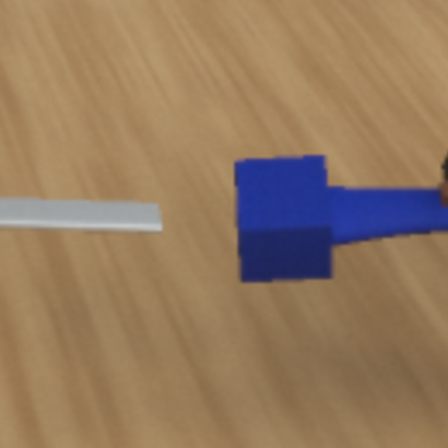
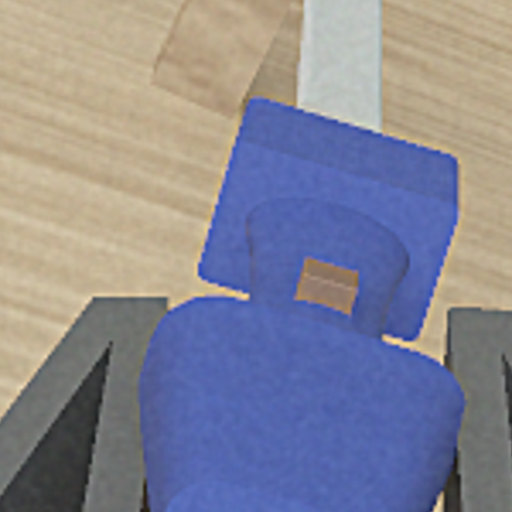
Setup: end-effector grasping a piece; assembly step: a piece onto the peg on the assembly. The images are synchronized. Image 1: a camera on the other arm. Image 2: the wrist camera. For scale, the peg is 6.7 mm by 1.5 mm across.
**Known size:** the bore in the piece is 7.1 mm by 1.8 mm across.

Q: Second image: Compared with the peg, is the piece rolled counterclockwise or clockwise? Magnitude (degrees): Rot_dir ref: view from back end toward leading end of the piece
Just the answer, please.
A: Counterclockwise, 9 degrees

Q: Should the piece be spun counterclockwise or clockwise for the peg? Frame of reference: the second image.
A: Clockwise

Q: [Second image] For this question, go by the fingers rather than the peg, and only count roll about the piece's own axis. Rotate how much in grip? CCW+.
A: +15°

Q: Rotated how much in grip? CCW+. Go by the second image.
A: -15°

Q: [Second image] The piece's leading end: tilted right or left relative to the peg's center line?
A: Right

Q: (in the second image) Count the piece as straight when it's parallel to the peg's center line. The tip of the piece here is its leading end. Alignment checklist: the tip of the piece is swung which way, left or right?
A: right

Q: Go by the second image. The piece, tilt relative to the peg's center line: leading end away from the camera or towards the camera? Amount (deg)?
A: Away, 11 degrees

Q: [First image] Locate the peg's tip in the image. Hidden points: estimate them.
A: [159, 218]

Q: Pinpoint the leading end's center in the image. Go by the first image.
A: [237, 221]

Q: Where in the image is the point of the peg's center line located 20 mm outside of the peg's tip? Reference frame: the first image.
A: [308, 223]

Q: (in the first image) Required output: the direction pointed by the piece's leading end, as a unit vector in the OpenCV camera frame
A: [-1.00, 0.05, 0.07]

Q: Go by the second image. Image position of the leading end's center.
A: [335, 190]

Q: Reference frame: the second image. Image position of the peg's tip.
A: [338, 124]

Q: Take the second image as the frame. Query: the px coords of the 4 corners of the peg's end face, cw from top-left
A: [301, 98], [384, 134], [375, 151], [293, 115]

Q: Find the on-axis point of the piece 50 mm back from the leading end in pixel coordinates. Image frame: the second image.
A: [289, 482]

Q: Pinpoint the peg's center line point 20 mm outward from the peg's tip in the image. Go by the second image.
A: [333, 259]

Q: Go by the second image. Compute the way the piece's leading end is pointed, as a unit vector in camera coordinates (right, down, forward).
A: [0.04, -0.34, 0.94]

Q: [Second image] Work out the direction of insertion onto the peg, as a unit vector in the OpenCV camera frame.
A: [0.02, -0.52, 0.85]

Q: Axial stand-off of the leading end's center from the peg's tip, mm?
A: 10 mm

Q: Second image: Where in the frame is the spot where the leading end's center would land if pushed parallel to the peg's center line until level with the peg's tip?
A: [338, 124]

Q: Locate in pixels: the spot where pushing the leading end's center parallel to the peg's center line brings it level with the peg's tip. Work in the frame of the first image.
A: [159, 218]

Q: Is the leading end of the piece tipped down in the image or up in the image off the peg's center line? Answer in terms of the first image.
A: Down

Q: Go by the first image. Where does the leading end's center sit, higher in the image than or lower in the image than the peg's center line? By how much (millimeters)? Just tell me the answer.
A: 0 mm
